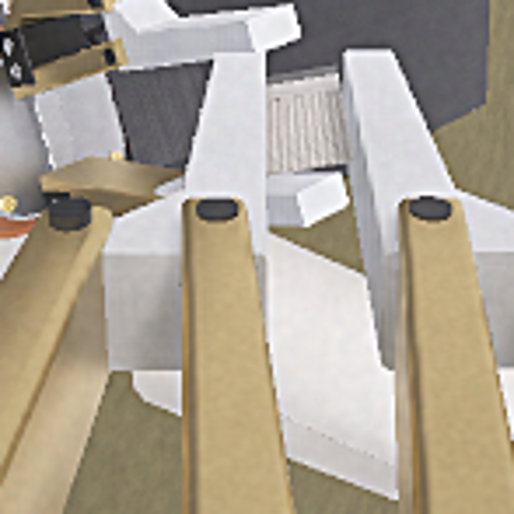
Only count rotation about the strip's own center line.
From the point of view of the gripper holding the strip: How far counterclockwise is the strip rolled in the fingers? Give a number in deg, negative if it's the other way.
10
